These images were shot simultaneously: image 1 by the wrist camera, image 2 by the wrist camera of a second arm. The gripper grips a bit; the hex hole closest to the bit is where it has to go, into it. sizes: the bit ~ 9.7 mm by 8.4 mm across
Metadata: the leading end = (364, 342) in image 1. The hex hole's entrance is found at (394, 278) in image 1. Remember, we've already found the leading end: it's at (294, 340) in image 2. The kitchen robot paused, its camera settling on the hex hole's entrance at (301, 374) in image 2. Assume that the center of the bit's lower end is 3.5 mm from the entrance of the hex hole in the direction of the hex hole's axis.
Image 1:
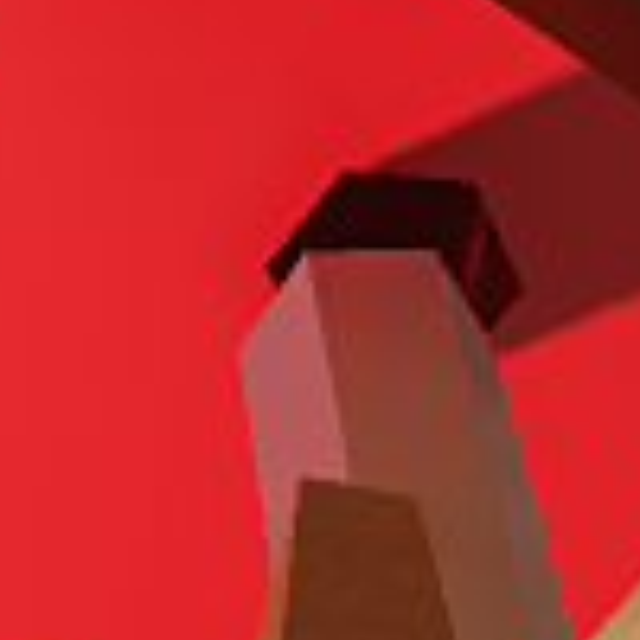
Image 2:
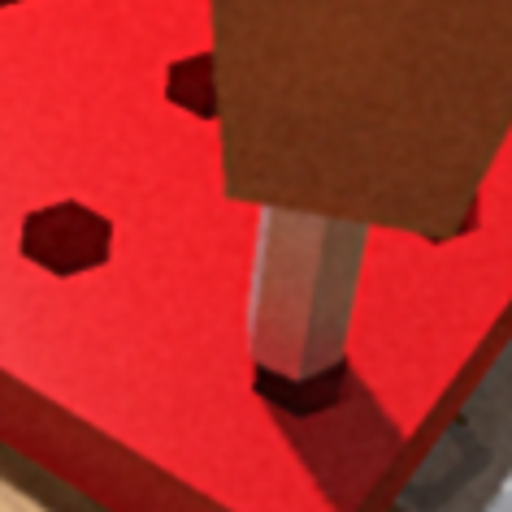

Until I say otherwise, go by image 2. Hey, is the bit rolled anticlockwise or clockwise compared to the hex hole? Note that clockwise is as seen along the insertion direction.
Anticlockwise
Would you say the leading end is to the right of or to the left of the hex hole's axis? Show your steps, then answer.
Leading end at (294, 340), hex hole at (301, 374)
Gap along the axis ≈ 3.5 mm
Pushed straight in, it lands at (289, 361)
Its miss has a component of 13.3 px to the left
Scale that way ≈ 10.88 px/mm
Offset = 13.3 / 10.88 = 1.2 mm
=> Left
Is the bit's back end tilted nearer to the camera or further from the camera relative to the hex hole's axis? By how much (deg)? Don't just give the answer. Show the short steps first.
If it were straight, the bit would be seen about 36° from end-on
It's seen about 34° from end-on
Its back end leans 36 - 34 = 2° nearer to the camera, so its leading end points further from the camera
=> 2° nearer
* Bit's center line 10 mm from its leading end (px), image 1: (394, 481)
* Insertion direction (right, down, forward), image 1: [0.01, -0.31, 0.95]
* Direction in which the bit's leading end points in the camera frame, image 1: [-0.02, -0.33, 0.95]
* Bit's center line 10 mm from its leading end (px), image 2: (304, 277)
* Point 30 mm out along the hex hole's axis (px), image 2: (342, 168)
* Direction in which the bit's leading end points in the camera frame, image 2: [0.01, 0.63, 0.78]
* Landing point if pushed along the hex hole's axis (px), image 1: (357, 299)
